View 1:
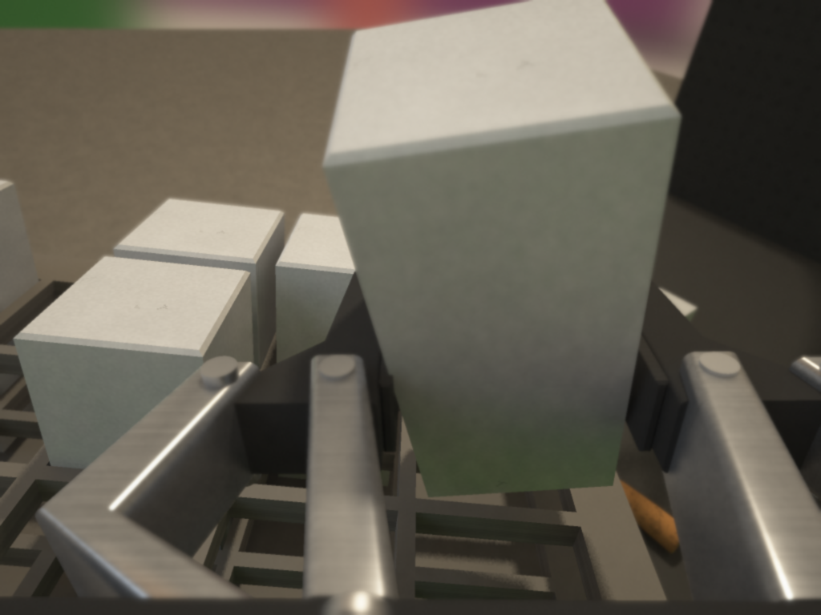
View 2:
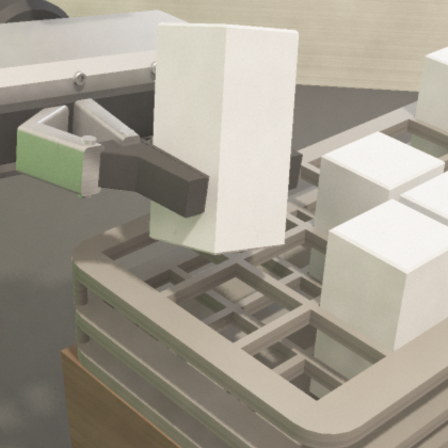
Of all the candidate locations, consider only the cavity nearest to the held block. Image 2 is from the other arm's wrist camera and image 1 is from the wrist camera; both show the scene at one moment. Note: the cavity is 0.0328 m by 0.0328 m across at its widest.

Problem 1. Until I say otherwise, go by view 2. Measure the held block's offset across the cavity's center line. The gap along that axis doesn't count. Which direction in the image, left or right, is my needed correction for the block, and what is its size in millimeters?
Right, 7.1 mm
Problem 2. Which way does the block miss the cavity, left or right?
left
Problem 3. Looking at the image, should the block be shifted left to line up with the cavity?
No
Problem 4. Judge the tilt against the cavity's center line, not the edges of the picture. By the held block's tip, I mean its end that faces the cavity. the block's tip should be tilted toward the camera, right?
no
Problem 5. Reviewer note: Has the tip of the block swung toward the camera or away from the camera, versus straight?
The tip has swung 22° toward the camera.
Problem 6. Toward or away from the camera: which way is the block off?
Away from the camera
